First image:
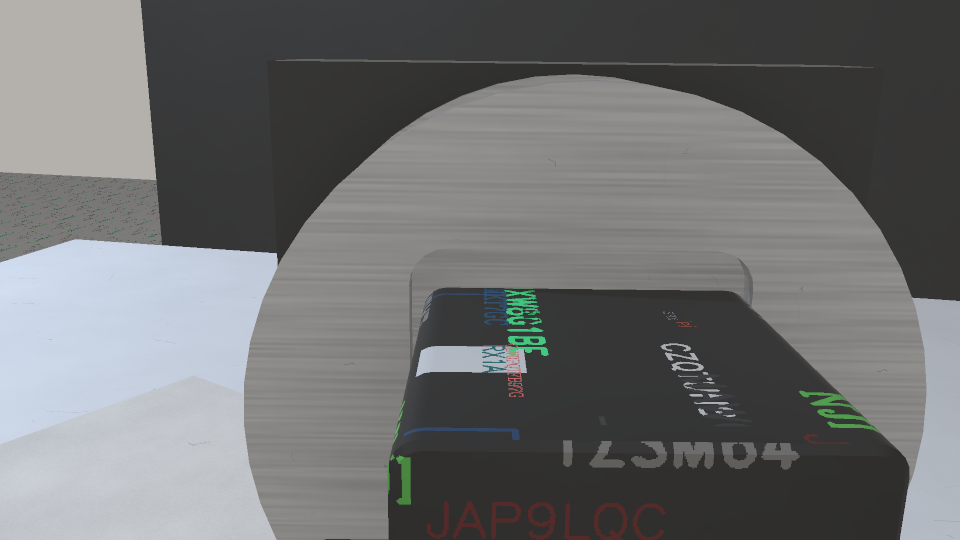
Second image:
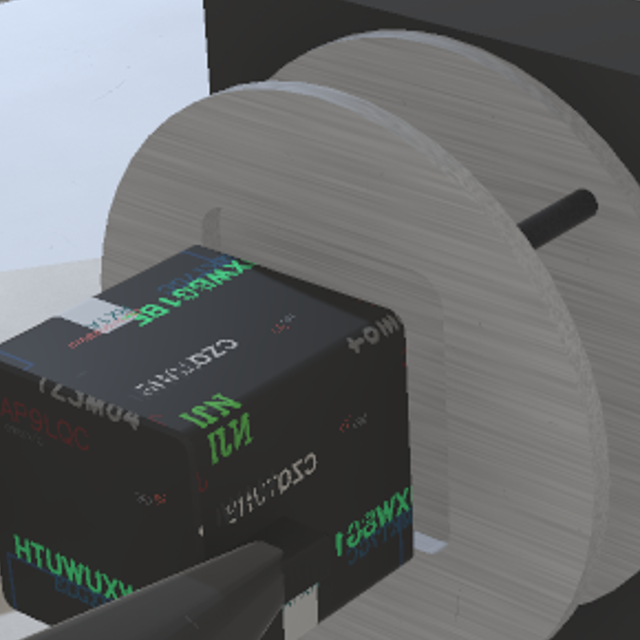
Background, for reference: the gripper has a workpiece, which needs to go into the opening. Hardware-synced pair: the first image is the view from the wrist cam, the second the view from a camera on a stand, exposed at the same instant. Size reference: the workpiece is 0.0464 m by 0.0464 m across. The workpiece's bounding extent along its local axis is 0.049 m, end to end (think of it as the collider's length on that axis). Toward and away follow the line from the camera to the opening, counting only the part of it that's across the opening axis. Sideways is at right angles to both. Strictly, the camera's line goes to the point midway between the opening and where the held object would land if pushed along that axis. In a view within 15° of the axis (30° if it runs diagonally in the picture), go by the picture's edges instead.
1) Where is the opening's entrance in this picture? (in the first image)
(575,410)

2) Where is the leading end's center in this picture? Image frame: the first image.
(578,435)

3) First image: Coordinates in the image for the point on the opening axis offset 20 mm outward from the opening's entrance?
(591,473)

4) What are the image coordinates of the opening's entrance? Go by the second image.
(324,380)

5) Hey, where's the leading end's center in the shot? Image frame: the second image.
(303,401)

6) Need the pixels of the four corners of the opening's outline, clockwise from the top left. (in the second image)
(199,200), (442,279), (450,562), (220,469)

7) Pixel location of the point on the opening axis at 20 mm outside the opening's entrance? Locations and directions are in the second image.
(242,428)

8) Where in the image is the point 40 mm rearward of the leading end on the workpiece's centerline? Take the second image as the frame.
(131,504)

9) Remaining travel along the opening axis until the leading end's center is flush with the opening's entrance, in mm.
5.4 mm

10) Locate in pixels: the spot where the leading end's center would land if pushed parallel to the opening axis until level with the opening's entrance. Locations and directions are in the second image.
(324,388)

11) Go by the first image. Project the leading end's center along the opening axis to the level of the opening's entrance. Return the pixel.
(575,419)

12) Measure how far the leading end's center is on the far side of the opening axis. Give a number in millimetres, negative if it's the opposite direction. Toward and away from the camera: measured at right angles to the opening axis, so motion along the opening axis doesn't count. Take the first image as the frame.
1.5

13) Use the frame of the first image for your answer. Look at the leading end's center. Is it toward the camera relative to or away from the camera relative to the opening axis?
away

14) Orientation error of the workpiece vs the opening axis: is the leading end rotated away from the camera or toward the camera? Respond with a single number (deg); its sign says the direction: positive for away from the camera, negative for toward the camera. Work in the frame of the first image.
0

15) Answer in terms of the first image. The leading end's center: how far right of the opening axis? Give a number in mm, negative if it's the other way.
-0.4

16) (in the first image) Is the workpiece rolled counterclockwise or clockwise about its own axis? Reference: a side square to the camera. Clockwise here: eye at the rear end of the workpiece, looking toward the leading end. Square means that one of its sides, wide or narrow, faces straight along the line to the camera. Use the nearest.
clockwise

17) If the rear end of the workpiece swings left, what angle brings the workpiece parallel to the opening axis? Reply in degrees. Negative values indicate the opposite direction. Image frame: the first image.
0
